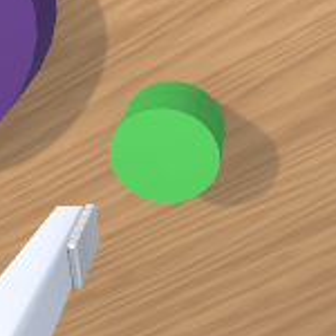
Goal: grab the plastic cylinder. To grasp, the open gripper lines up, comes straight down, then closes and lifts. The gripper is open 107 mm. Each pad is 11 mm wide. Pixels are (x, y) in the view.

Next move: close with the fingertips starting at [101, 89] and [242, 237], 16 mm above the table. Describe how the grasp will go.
It's held firmly, and lifts cleanly.
